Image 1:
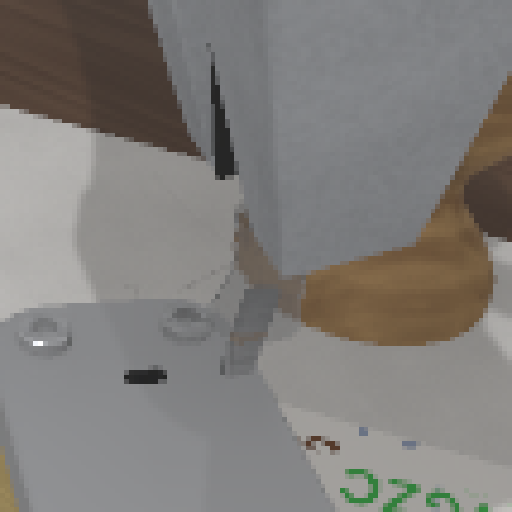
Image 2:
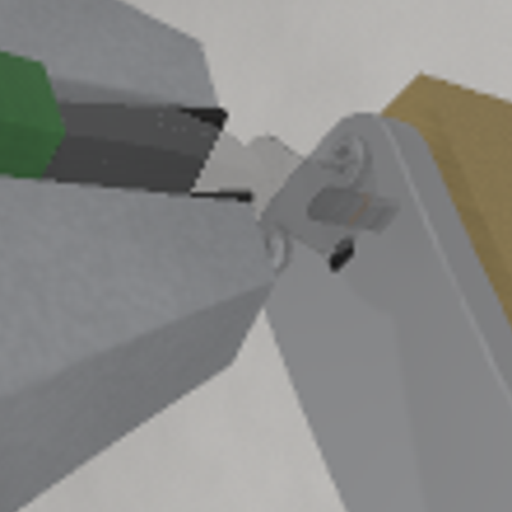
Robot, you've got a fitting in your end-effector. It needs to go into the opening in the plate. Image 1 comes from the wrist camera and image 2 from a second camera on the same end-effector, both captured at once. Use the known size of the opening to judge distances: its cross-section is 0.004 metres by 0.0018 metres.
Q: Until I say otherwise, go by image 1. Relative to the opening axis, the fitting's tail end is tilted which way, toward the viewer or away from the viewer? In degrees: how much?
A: 0°
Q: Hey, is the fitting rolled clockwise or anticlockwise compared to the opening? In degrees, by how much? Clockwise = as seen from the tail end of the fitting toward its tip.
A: Can't tell exactly from this view: probably between 1° clockwise and 28° anticlockwise. A closer look or another angle would help.
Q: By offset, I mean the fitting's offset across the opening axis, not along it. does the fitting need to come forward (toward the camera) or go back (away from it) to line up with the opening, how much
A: forward, 1.9 mm
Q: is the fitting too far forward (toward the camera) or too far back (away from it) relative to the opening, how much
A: too far back, 1.9 mm
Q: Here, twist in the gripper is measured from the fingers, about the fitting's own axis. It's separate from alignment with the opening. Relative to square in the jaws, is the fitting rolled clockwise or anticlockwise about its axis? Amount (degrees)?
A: Unclear from this view: probably between 13° clockwise and 16° anticlockwise. I'd look again from closer, or from another side.
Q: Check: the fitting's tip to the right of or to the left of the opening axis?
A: Right
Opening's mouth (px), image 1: [145, 376]
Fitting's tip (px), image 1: [236, 370]
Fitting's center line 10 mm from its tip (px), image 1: [263, 288]
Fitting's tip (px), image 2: [387, 216]
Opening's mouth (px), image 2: [341, 254]
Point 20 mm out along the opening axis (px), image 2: [178, 235]
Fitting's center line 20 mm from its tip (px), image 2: [231, 185]
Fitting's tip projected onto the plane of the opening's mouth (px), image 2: [396, 217]
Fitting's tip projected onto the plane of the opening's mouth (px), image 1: [234, 379]
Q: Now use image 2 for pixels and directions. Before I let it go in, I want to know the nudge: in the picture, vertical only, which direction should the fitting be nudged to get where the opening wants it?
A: Down
